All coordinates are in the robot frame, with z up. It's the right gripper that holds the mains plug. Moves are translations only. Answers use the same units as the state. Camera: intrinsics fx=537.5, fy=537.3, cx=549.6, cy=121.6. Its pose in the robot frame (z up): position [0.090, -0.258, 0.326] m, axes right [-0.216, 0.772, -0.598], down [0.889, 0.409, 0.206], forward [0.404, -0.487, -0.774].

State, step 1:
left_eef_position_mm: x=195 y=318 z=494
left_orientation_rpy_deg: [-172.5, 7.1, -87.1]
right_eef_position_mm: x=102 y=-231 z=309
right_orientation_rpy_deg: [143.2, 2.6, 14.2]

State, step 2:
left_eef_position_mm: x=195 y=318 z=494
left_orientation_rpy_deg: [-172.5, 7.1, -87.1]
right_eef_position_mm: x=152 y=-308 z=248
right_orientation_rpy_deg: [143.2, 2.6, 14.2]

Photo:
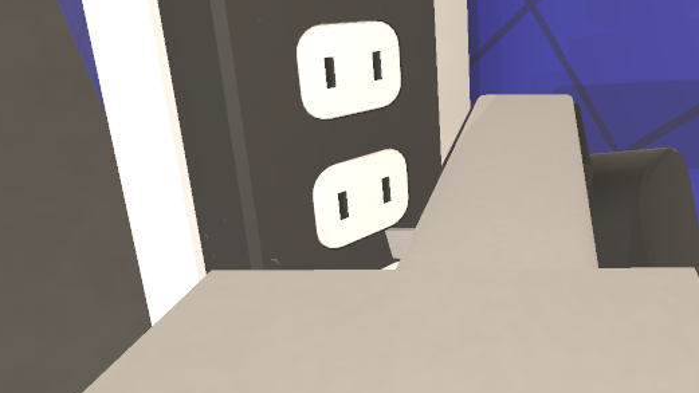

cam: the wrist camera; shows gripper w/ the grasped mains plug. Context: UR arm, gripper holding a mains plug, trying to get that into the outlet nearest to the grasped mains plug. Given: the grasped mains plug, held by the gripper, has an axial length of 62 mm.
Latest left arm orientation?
[-172.5, 7.1, -87.1]
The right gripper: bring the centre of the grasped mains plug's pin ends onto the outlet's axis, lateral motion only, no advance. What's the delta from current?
x=0 y=0 z=-4
